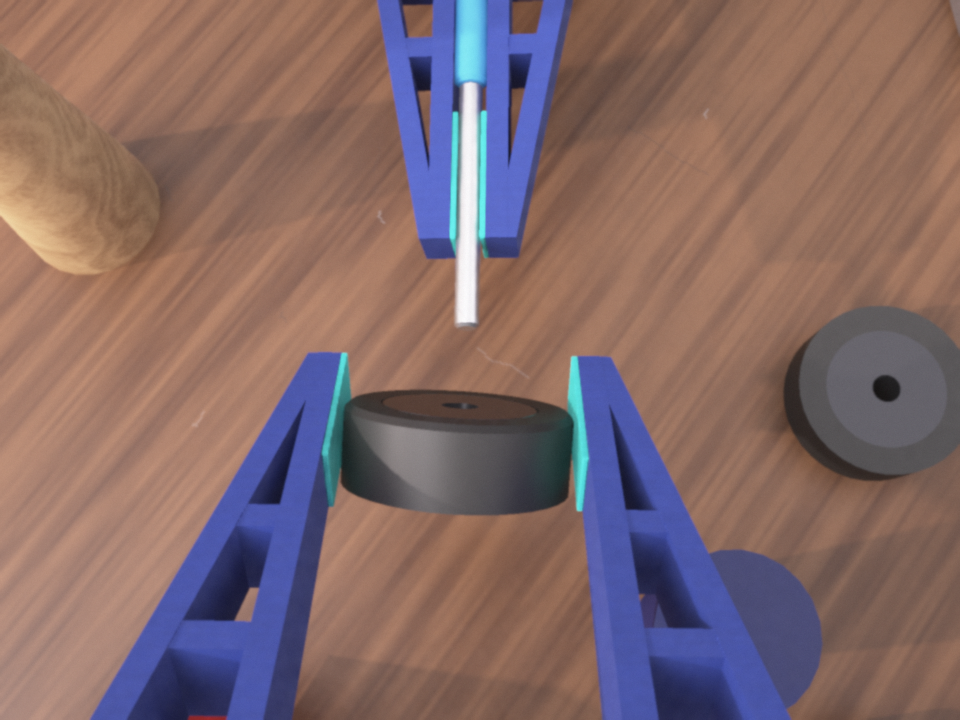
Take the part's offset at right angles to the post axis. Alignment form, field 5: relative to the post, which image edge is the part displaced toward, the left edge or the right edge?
Left edge
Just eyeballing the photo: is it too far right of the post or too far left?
It's too far left.
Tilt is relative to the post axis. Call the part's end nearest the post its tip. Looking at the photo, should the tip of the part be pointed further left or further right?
It should be pointed further left.
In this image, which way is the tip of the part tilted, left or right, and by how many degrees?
Right, 2.5 degrees
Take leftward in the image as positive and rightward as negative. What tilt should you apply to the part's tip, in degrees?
2.5°
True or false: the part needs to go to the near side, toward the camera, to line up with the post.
False
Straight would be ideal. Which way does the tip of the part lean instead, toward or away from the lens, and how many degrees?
Toward the lens, 19.4°
